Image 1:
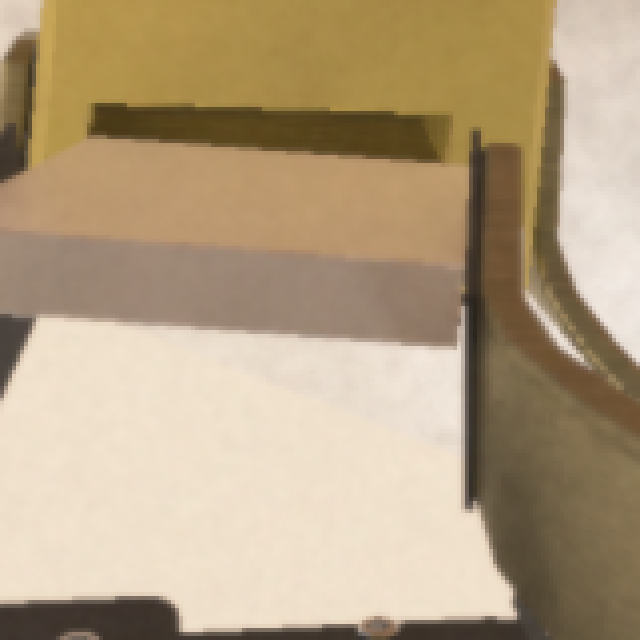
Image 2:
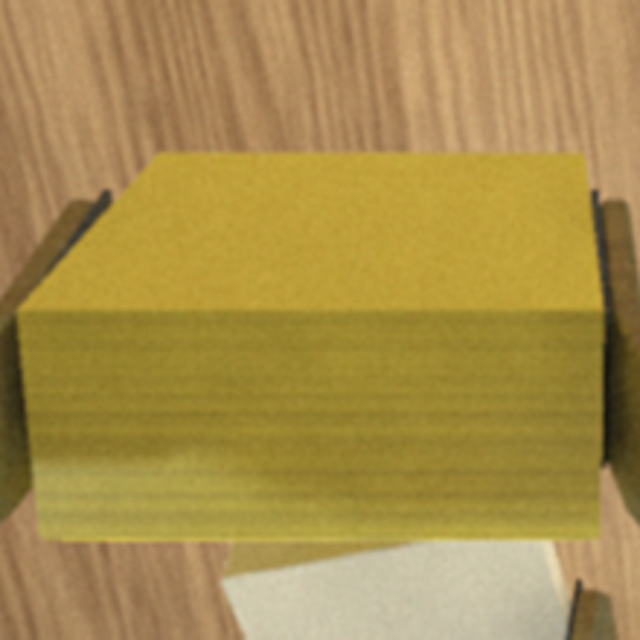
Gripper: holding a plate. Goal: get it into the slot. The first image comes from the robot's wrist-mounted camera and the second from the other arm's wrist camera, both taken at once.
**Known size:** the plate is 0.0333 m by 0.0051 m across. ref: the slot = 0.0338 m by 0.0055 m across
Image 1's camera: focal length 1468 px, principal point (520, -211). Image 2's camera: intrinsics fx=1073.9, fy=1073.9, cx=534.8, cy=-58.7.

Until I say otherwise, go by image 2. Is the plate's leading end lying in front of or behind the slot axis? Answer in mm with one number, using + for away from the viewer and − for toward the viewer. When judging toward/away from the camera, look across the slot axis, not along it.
0.0

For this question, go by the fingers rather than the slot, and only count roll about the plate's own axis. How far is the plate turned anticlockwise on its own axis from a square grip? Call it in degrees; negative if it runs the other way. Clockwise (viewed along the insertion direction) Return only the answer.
-4

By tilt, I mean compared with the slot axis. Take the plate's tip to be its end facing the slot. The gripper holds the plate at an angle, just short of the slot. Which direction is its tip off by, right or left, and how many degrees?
Left, 14 degrees

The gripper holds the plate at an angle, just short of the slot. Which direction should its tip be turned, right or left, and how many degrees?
Right, 14 degrees

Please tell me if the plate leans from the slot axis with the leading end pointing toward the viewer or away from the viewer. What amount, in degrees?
7° toward

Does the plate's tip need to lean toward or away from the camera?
It needs to lean away from the camera.
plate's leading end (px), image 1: (280, 181)
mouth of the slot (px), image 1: (273, 138)
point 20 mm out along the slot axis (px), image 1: (287, 216)
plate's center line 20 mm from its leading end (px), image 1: (239, 228)
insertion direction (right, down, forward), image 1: [-0.22, -0.09, 0.97]
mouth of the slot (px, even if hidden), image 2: (375, 428)
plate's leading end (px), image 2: (379, 529)
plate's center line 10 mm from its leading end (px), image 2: (404, 597)
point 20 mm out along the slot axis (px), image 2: (381, 597)
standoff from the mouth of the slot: 11.8 mm
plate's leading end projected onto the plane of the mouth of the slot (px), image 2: (375, 428)
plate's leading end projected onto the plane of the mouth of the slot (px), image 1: (273, 137)
